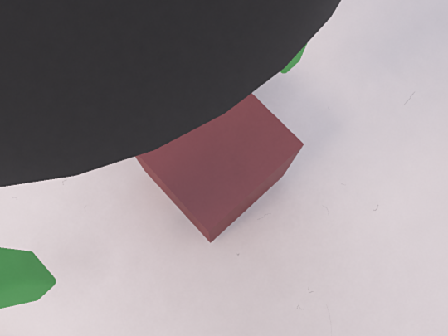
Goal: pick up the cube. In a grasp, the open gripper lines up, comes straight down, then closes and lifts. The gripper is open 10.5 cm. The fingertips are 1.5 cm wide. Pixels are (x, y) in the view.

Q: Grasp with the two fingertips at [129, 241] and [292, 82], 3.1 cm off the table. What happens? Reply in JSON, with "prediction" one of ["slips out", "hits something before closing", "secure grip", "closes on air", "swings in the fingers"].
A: {"prediction": "secure grip"}
